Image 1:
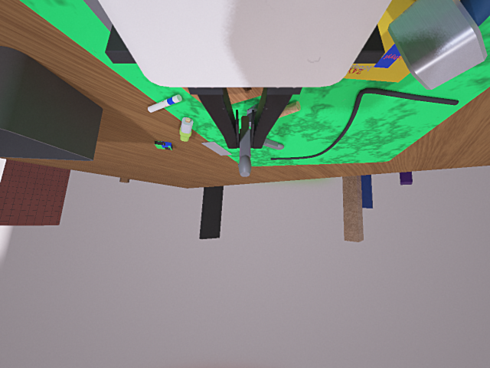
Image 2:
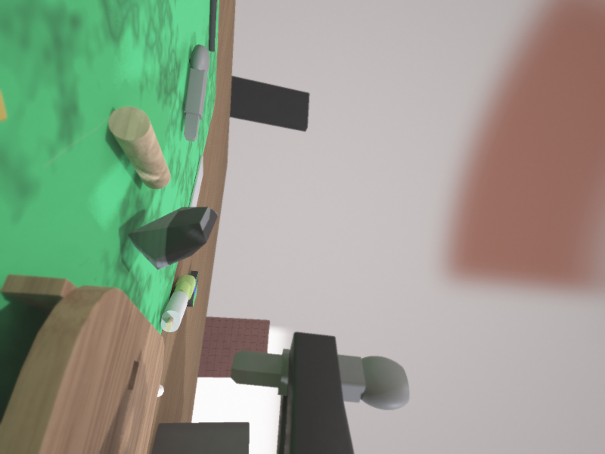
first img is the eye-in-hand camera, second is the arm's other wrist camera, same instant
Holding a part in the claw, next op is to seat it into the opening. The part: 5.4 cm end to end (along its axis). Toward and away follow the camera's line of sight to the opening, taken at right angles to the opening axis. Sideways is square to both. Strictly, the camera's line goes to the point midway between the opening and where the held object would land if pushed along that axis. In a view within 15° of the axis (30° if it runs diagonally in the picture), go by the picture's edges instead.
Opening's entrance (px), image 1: [246, 88]
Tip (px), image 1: [245, 117]
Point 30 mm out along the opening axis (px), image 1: [245, 119]
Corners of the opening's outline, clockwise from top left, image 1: [241, 86], [248, 84], [252, 89], [245, 91]
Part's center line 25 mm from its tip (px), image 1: [245, 142]
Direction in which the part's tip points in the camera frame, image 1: [0.00, -0.96, 0.28]
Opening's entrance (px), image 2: [133, 375]
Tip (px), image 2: [232, 366]
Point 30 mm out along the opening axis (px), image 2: [243, 377]
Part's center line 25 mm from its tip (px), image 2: [313, 374]
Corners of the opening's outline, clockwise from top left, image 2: [134, 360], [139, 362], [133, 389], [127, 389]
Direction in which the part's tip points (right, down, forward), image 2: [-0.99, -0.14, -0.09]
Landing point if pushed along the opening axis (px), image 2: [137, 364]
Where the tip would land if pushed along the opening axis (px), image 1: [246, 90]
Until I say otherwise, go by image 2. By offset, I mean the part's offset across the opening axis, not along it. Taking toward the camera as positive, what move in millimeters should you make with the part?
2.2 mm
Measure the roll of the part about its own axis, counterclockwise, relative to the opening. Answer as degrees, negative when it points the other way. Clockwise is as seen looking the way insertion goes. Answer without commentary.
-32
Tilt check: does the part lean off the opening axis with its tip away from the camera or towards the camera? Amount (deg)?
Away, 7°
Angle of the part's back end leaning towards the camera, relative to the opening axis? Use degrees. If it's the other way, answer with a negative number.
+7
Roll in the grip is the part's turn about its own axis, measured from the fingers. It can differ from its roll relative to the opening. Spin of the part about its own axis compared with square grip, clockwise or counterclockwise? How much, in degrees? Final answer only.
Clockwise, 2°
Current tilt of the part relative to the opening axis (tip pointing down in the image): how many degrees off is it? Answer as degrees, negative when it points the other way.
-4
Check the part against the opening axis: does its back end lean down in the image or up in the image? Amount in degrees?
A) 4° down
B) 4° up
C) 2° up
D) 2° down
A
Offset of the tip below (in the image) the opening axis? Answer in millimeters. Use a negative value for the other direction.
-2.9
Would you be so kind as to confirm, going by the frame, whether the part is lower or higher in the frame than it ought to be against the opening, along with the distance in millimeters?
Higher, 2.9 mm
